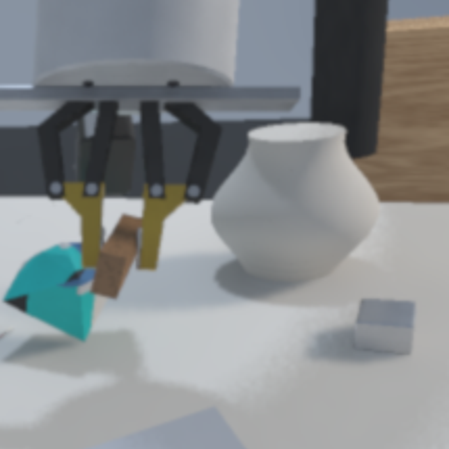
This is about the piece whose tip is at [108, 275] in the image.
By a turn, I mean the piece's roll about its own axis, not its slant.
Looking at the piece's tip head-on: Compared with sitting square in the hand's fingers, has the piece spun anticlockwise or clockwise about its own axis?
clockwise

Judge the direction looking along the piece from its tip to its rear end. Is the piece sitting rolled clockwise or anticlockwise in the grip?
clockwise

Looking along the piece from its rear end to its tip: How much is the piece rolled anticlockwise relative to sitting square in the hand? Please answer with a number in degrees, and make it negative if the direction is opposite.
10.2

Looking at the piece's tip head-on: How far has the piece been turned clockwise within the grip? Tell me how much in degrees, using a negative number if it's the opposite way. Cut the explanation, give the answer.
10.2
